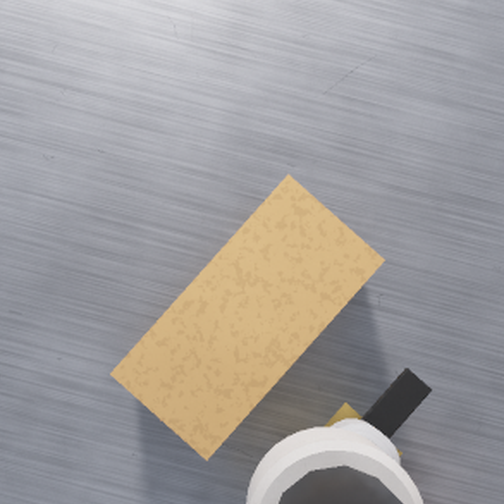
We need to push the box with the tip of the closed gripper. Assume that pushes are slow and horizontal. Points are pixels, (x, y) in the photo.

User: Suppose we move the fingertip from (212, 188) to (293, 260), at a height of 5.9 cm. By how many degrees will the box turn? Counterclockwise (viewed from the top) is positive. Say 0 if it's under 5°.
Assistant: -23
